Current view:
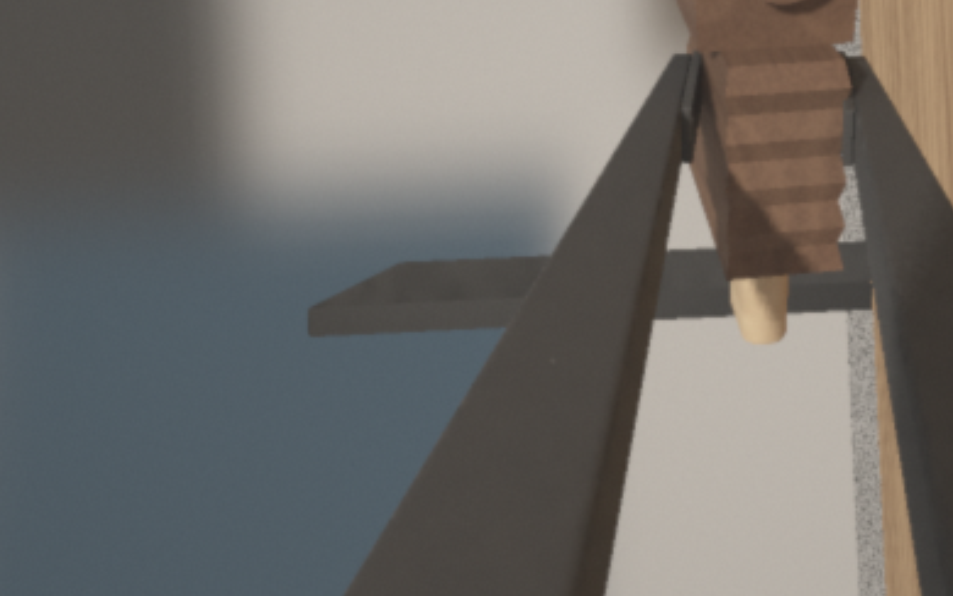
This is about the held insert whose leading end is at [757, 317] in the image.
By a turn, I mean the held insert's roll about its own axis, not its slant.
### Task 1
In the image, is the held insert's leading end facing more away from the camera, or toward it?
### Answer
Away

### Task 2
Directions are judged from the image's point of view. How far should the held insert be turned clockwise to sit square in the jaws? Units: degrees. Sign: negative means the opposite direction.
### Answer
12

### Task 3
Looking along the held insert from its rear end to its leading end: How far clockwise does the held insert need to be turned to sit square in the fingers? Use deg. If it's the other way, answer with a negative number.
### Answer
12

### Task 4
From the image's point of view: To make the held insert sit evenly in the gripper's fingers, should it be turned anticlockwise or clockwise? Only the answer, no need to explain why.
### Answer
Clockwise
